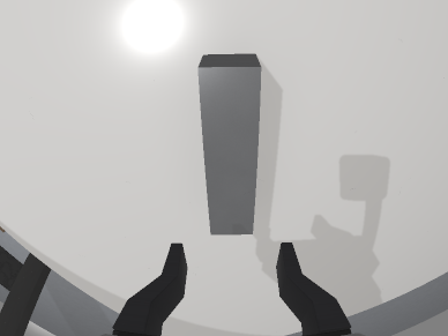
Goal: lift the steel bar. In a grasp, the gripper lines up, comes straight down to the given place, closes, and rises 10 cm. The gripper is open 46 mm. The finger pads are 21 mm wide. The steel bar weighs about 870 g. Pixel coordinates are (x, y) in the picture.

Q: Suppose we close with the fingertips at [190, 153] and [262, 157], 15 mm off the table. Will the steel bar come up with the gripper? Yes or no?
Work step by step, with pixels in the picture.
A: Way in: clear.
The fingers overlap it by 15 mm from their tips.
Width at the pads: 31 mm
Once gripped, the pads press on it head-on.
Weight: about 870 g
Center of mass: [230, 154], 1 mm horizontally from the middle of where it's gripped
The pads can hold that.
Answer: Yes
